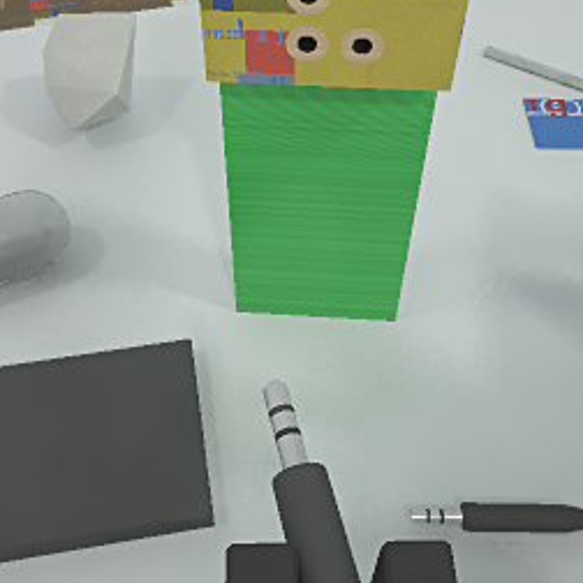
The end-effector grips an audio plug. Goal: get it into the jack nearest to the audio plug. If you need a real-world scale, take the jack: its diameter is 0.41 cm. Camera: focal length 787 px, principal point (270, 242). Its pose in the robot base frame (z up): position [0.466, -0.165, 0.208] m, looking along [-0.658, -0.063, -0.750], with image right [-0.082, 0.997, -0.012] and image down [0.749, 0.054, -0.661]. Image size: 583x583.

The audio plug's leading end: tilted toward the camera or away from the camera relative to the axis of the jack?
away
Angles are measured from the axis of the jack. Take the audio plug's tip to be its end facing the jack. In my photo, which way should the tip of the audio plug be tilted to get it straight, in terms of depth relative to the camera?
Toward the camera
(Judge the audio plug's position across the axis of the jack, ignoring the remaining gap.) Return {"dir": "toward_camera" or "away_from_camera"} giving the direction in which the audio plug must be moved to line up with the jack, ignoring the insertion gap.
{"dir": "toward_camera"}
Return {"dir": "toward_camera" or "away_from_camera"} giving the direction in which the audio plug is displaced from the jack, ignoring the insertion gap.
{"dir": "away_from_camera"}
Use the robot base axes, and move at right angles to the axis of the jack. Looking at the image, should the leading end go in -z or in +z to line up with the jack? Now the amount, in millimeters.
+z, 3.1 mm
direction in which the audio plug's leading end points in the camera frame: [-0.23, -0.71, 0.66]
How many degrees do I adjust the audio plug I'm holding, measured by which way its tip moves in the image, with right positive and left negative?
18°
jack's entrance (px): (307, 44)
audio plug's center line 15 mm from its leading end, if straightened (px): (264, 488)
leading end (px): (274, 385)
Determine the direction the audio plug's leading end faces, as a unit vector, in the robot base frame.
[-0.95, -0.31, -0.03]
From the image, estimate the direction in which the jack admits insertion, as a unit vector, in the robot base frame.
[-1.00, 0.00, 0.00]
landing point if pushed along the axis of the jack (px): (304, 56)
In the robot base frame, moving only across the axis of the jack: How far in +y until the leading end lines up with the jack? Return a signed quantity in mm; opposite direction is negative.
0.5
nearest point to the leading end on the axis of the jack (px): (277, 374)
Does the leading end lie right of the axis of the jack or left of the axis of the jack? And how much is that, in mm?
left, 0.4 mm
